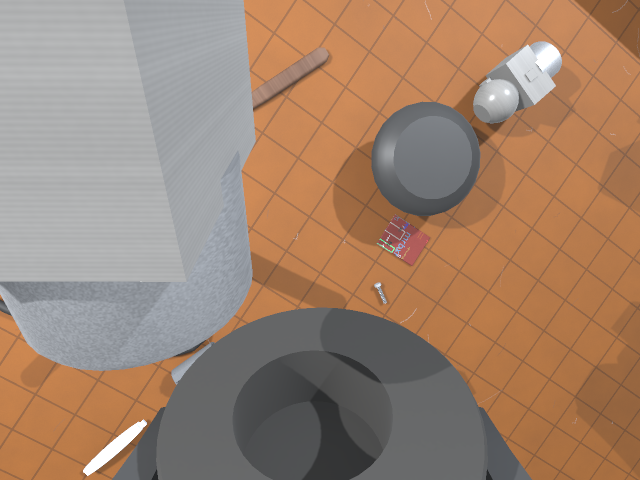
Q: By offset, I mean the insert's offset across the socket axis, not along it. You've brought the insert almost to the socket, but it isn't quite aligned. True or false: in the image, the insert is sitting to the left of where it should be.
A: True

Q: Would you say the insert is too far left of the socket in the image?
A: Yes

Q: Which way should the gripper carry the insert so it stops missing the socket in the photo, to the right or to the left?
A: It should carry it to the right.

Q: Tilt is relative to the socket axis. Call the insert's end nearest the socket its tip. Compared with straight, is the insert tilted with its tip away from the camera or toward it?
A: It's tilted with its tip away from the camera.

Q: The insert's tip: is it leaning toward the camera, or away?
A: away
